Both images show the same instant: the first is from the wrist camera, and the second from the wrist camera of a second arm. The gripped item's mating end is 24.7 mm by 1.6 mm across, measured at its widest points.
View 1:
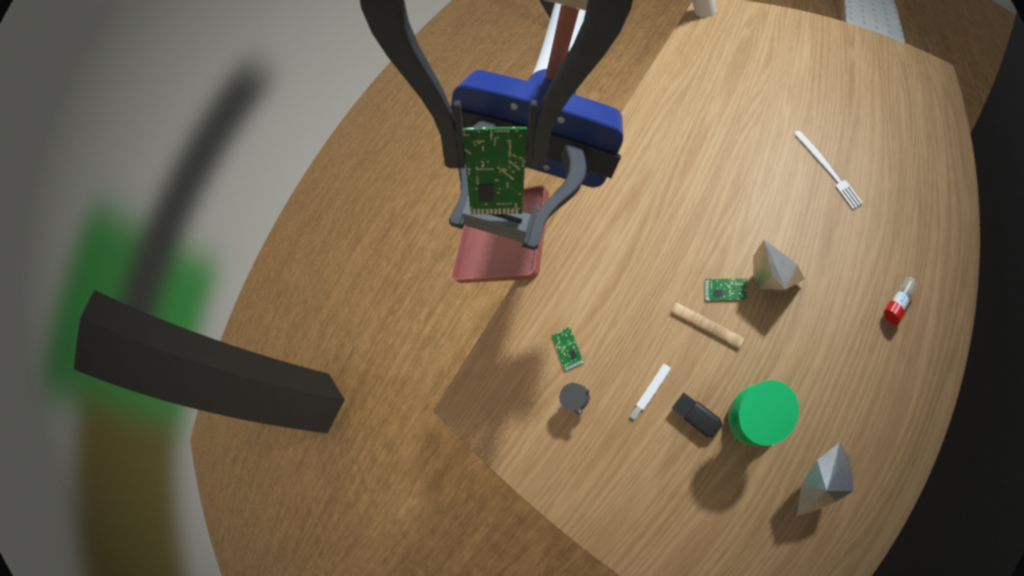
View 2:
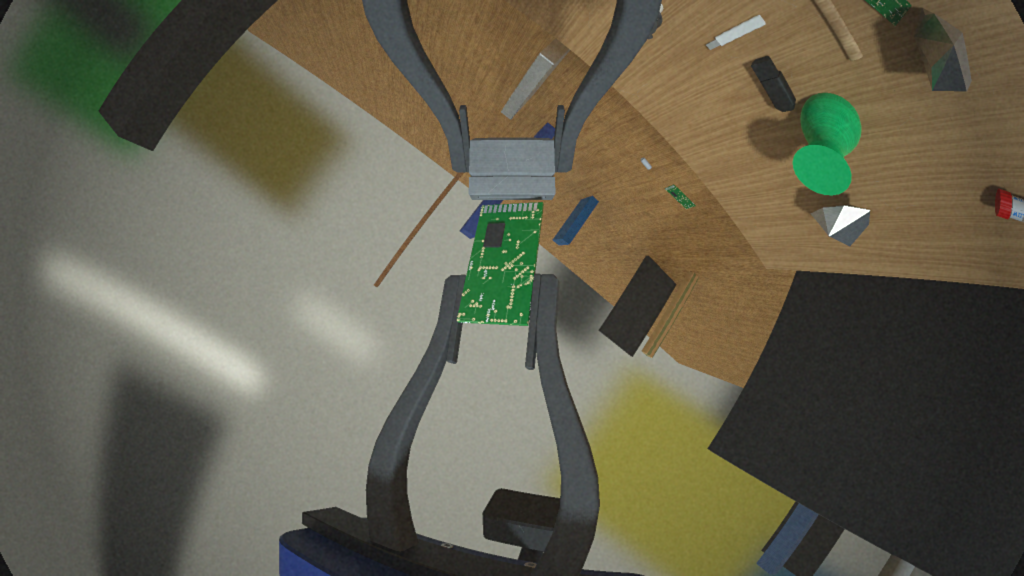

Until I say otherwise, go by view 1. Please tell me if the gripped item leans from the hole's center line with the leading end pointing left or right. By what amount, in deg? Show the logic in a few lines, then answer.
Leading end at (496, 213)
30 mm back along its center line: (495, 164)
If it were straight, that would be at (496, 190)
The difference has a component of 0.6 px left
At about 2.45 px/mm, that's 0.6 / 2.45 = 0.2 mm
Its tail end leans asin(0.2 / 30) = 0° that way
Answer: 0°

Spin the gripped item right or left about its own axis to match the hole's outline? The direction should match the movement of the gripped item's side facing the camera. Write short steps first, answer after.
Across its leading end, its midline runs from (470, 213) to (522, 213)
Matched to the hole, that would run from (472, 208) to (521, 218)
So it's rolled about 18° right
Answer: Left

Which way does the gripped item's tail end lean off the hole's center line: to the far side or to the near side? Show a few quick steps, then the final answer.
If it were straight, the gripped item would be seen about 18° from end-on
It's seen about 44° from end-on
Its tail end leans 44 - 18 = 26° to the far side, so its leading end points to the near side
Answer: Far side

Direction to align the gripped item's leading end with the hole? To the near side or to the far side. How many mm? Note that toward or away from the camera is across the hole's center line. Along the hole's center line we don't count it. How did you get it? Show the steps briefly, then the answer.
View 1: leading end at (496, 213), hole at (496, 214)
View 2: leading end at (512, 204), hole at (511, 197)
Let g be the gap along the axis, d the offset away from view 1's camera, and s the offset to the right in view 1
s ≈ 0.0 mm
In view 1 it looks 0.3 mm out along the axis: 0.3 g + 0.95 d = 0.3
In view 2 it looks 2.8 mm out along the axis: 0.97 g - 0.22 d - 0.07 s = 2.8
Solving: g = 2.8 mm, d = -0.6 mm
Answer: Far side, 0.6 mm

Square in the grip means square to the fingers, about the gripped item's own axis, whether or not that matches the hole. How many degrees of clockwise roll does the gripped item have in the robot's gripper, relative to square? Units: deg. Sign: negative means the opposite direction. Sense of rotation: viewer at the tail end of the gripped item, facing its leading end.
0

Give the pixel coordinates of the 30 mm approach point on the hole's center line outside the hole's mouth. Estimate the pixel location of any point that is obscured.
(496, 192)

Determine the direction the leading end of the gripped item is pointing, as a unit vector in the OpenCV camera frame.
[-0.02, 0.52, 0.85]

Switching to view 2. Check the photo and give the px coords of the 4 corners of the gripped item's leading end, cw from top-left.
(482, 205), (543, 201), (543, 204), (483, 207)

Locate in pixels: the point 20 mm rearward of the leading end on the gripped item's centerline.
(504, 248)

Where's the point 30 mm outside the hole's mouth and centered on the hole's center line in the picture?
(511, 274)

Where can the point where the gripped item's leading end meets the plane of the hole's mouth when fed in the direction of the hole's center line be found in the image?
(512, 197)

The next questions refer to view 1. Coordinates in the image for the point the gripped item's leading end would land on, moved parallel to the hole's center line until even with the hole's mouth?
(496, 215)
